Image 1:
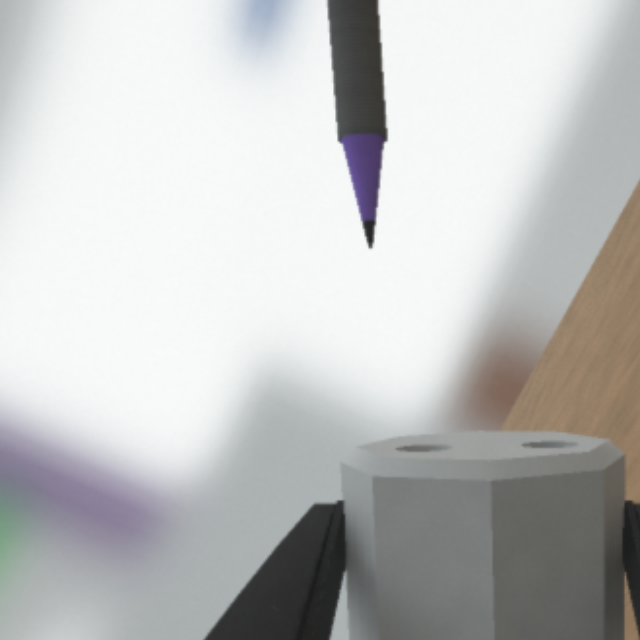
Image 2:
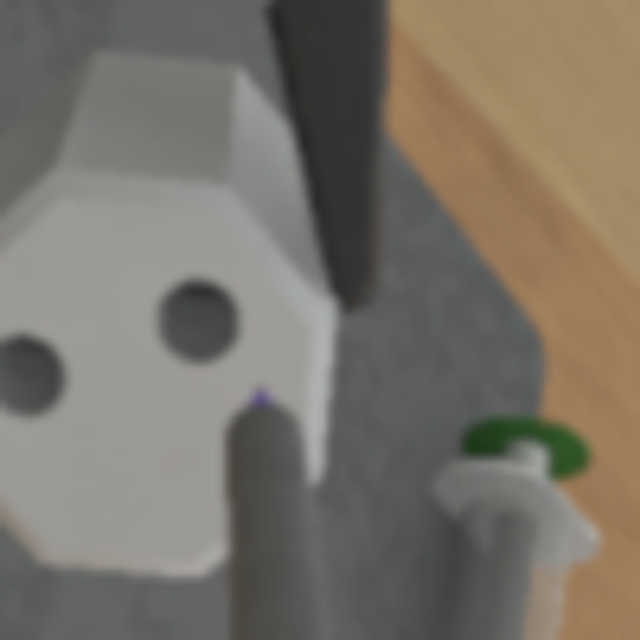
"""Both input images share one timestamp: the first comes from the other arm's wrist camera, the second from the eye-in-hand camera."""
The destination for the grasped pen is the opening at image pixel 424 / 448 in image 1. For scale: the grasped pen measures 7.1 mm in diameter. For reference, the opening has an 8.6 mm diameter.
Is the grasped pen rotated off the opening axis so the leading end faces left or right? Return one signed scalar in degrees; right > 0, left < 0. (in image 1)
2
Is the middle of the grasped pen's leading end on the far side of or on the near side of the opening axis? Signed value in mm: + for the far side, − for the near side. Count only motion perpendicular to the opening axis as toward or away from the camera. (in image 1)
0.9
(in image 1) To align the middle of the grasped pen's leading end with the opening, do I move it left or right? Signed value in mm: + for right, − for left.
6.7
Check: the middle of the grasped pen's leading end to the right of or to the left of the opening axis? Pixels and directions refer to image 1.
left
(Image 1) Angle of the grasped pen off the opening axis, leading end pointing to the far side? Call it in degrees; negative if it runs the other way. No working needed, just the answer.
-1
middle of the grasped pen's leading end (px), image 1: (370, 248)
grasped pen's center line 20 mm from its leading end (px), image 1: (360, 101)
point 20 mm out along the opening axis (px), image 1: (420, 310)
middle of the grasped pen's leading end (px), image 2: (260, 390)
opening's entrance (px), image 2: (198, 321)
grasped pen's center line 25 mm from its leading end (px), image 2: (267, 480)
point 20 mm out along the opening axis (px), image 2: (191, 379)
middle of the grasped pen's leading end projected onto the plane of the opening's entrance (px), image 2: (263, 305)
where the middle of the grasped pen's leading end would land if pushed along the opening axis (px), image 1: (379, 448)
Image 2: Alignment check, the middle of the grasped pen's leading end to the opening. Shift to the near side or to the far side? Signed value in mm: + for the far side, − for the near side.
2.2
